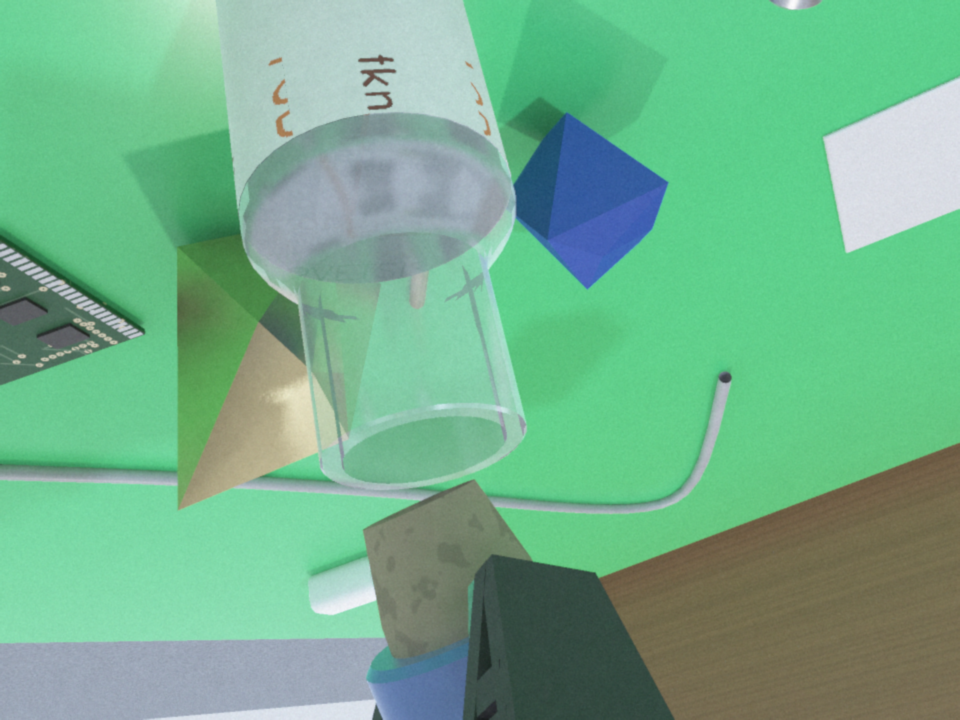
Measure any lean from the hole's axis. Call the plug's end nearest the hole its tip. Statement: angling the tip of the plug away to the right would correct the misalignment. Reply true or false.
true
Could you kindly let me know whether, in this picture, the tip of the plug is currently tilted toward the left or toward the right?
The tip is tilted toward the left.
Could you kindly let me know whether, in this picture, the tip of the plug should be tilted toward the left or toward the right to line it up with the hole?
The tip should be tilted toward the right.
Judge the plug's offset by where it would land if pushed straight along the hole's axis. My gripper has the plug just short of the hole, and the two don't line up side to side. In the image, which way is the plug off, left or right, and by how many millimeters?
Left, 1.9 mm
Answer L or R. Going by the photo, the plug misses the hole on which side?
L
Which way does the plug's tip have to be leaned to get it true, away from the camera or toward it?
Away
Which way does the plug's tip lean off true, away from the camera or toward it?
Toward
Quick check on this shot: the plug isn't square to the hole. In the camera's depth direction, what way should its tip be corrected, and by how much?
Away from the camera, 21°
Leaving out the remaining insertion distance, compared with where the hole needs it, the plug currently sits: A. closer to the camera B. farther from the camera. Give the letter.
B
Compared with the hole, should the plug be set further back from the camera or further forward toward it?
Further forward
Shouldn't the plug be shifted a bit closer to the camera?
Yes
